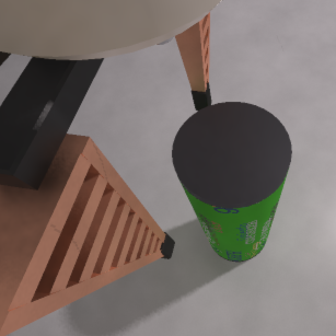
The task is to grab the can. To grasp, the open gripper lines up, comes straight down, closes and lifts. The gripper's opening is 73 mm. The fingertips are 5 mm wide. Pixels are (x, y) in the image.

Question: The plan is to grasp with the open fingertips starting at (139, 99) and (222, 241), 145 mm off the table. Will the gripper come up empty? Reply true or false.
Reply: true
